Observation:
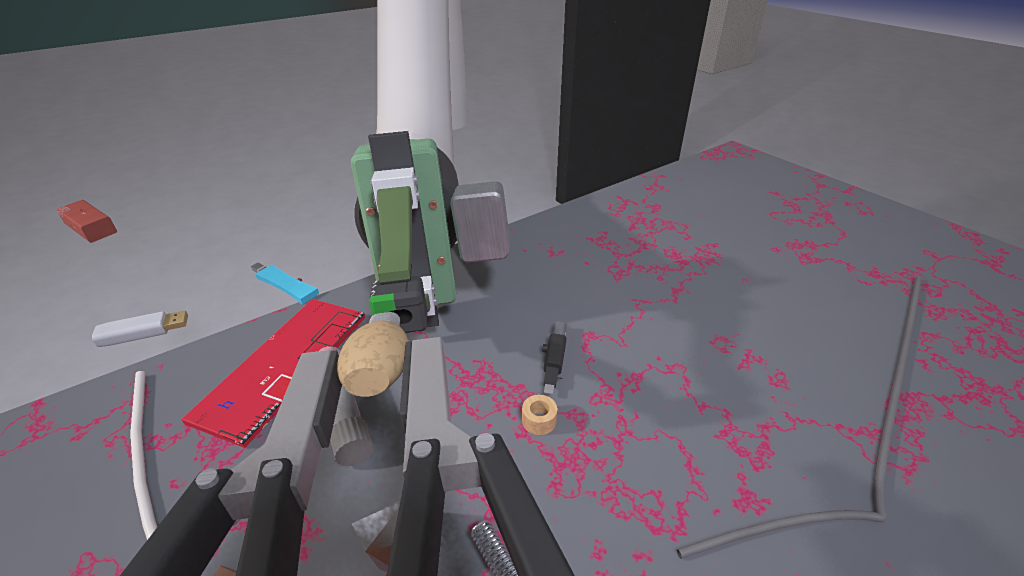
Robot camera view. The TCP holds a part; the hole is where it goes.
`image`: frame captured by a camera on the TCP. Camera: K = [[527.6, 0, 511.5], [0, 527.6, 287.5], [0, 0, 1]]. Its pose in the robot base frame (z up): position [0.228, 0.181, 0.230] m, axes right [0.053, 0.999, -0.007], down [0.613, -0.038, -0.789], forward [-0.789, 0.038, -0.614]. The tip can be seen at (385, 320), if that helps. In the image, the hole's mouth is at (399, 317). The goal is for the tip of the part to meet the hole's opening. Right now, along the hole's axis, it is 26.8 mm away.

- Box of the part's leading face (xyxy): [370, 312, 399, 329]
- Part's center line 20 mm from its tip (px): (377, 346)
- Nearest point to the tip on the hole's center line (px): (394, 353)
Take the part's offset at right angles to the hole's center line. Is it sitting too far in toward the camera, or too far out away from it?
Too far in toward the camera
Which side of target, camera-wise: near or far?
Near.
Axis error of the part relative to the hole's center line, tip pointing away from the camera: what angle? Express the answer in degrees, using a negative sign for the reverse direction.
6
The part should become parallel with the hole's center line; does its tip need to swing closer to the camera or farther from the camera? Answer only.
Closer
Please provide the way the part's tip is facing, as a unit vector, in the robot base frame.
[-0.96, -0.04, -0.28]
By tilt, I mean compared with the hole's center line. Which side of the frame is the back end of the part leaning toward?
Left
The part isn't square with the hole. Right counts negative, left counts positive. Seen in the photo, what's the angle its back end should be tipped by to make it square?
-3°
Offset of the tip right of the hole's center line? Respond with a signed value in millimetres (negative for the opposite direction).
-5.0
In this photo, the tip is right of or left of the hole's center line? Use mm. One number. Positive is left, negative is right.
5.0
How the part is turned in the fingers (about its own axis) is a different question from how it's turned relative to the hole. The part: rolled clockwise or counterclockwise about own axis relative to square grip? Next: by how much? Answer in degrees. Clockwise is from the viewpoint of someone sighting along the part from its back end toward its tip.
0°
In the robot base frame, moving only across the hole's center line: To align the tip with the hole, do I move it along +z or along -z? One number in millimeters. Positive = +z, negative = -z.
-14.1
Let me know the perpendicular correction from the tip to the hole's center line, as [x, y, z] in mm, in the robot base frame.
[2.4, 1.7, -14.1]
